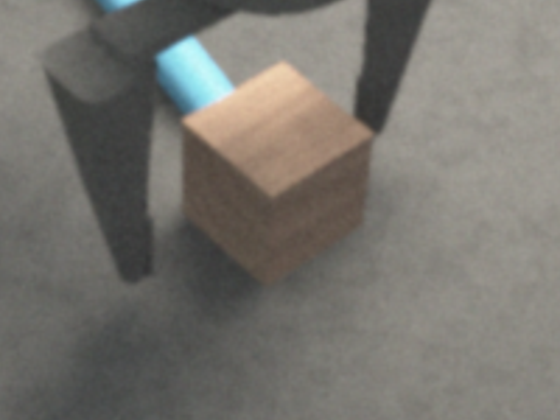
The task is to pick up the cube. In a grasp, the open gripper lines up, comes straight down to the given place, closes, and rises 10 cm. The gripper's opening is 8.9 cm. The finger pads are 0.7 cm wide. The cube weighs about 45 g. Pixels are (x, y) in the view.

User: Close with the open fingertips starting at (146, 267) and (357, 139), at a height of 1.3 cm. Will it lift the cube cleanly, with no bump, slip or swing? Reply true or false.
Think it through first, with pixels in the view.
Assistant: Way in: clear.
The fingers overlap it by 2.9 cm from their tips.
Width at the pads: 4.1 cm
Once gripped, the pads press on it head-on.
Weight: about 45 g
Center of mass: (274, 173), 0.0 cm horizontally from the middle of where it's gripped
The pads can hold that.
Answer: true
